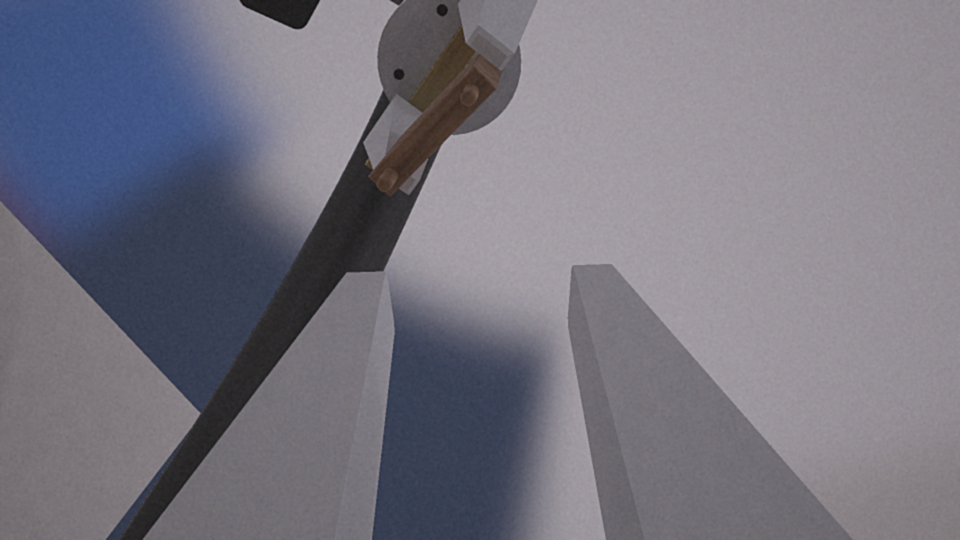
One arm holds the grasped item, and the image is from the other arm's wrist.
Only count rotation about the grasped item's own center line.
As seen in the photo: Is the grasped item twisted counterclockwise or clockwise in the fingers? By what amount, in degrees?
Clockwise, 8°
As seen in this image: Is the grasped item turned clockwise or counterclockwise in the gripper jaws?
Clockwise
